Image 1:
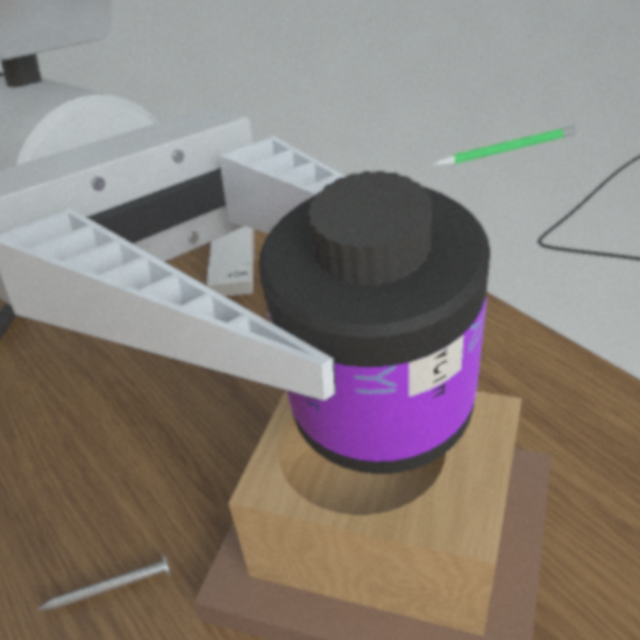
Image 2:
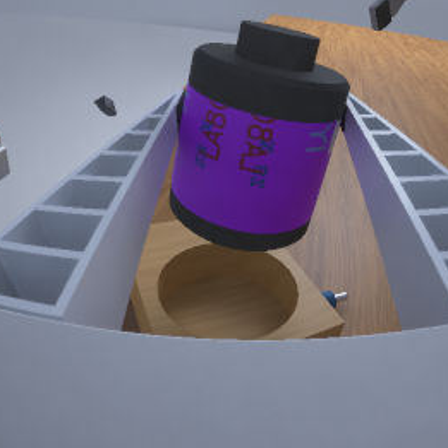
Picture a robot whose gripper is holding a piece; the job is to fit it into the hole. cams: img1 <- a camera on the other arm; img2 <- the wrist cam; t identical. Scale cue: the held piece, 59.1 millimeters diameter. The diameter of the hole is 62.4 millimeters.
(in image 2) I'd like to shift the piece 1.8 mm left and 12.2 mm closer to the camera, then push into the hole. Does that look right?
No. Swing the piece's upper end 7° left and 4° closer to the camera, pivoting on its leading end. Then make that move, and push it straight in.
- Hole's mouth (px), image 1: [361, 445]
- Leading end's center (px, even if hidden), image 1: [381, 399]
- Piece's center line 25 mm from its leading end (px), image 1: [378, 348]
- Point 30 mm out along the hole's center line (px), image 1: [357, 387]
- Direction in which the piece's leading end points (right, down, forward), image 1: [0.11, 0.63, 0.77]
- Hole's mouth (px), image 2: [228, 286]
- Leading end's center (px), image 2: [238, 211]
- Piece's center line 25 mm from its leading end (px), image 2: [251, 158]
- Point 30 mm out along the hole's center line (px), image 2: [232, 235]
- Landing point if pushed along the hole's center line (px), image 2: [233, 268]
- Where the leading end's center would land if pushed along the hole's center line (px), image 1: [383, 464]
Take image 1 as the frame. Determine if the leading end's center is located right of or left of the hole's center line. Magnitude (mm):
7.8 mm right
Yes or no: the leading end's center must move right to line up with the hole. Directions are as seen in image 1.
No
